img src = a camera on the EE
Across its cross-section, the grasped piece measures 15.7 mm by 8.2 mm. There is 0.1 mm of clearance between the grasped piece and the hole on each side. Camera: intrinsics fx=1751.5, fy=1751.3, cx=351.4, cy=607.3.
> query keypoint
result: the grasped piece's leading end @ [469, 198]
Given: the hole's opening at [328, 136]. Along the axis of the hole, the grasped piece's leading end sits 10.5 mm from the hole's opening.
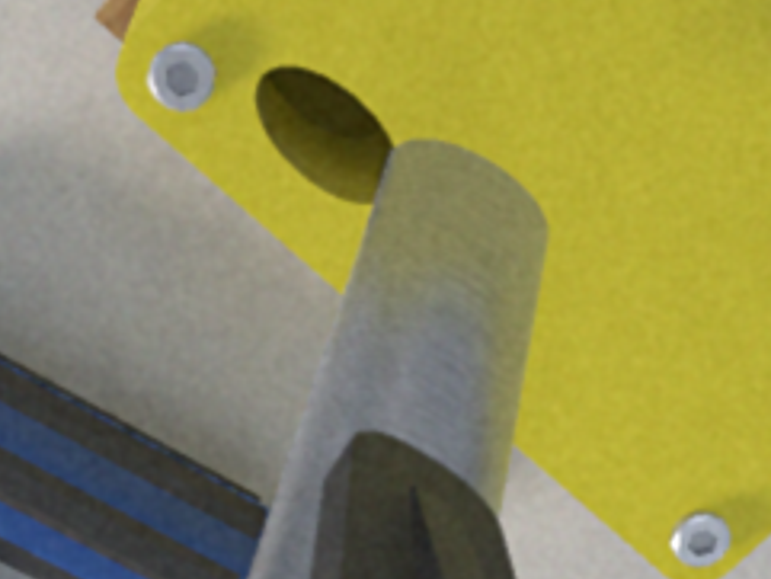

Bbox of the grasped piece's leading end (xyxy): [394, 140, 543, 253]
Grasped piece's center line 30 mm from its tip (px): [420, 395]
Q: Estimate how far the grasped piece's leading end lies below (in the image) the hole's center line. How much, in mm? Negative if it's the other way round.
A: 3
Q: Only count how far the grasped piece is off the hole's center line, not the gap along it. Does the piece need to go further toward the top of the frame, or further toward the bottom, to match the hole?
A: Further toward the top
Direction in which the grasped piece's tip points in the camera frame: [0.17, -0.65, 0.74]
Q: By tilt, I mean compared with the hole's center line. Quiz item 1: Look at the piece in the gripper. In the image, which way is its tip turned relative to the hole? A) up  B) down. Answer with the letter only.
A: A
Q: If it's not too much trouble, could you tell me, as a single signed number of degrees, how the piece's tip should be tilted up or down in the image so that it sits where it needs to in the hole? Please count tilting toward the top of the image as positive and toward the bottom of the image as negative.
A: -13°
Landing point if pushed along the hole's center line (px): [458, 167]
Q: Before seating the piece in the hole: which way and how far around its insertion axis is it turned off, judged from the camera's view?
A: counterclockwise 10°
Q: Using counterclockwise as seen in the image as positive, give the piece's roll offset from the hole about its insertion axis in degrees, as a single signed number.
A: 10
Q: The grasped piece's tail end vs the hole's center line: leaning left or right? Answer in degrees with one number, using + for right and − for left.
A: -12
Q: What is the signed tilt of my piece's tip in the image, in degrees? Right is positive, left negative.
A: 12°
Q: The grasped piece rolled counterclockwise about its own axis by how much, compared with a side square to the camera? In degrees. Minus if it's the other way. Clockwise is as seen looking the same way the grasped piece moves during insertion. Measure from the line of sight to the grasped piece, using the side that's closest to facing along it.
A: -21
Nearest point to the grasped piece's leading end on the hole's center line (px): [332, 165]
